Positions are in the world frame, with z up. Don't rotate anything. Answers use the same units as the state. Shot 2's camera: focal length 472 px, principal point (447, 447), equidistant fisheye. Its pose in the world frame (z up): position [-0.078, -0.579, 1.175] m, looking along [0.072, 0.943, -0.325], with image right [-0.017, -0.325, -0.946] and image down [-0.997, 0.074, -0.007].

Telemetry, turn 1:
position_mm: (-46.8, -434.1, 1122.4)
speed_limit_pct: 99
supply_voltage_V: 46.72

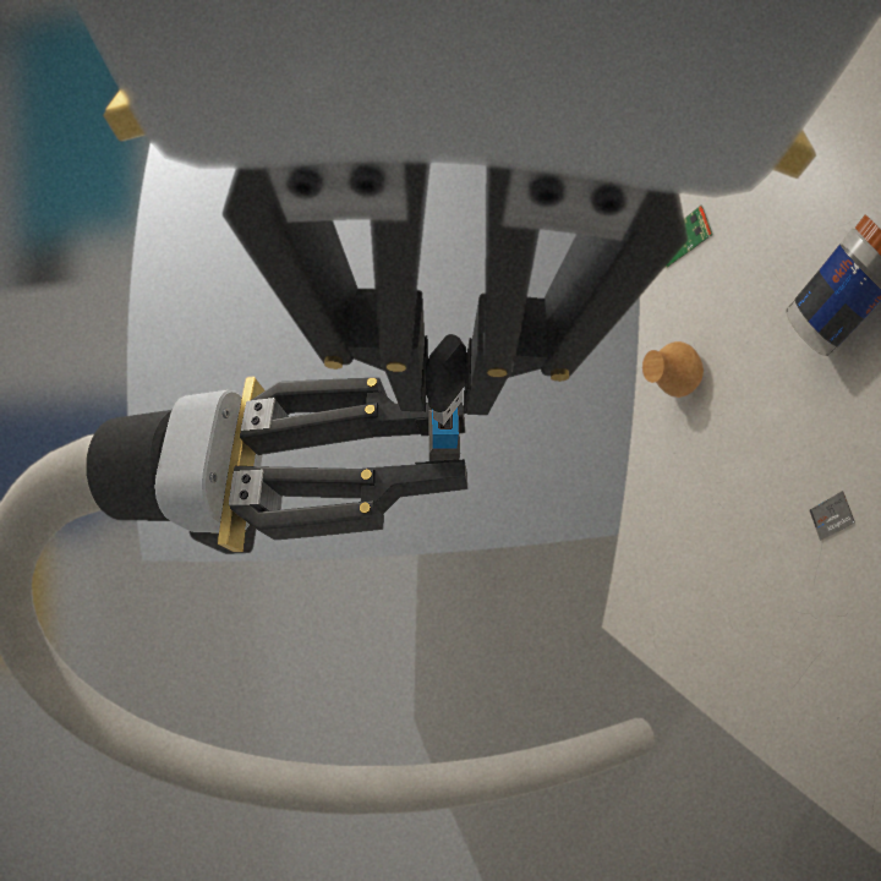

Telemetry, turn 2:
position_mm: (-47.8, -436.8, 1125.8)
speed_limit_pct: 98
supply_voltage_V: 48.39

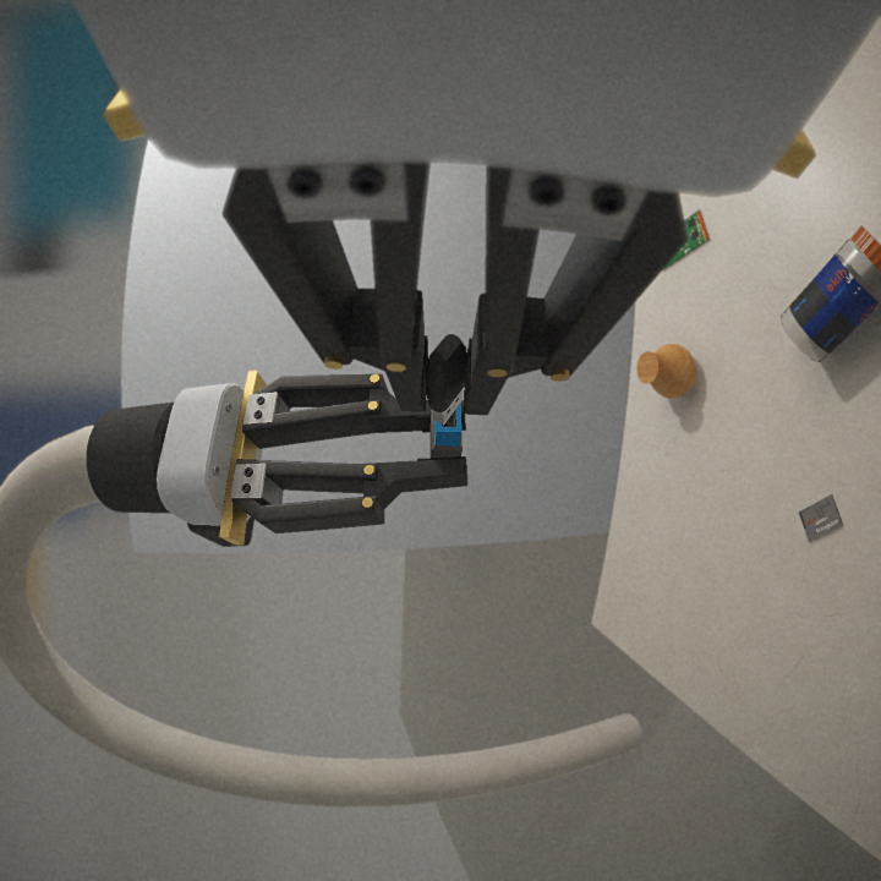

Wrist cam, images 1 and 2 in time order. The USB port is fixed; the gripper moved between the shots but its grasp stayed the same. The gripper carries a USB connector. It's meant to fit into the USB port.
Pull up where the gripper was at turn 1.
(-46.8, -434.1, 1122.4)
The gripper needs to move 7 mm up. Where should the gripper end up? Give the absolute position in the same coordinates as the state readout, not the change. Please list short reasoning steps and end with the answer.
Now at (-47.8, -436.8, 1125.8)
Move by (0.0, 0.0, 7.0)
x: -47.8 + 0.0 = -47.8
y: -436.8 + 0.0 = -436.8
z: 1125.8 + 7.0 = 1132.8
Final answer: (-47.8, -436.8, 1132.8)
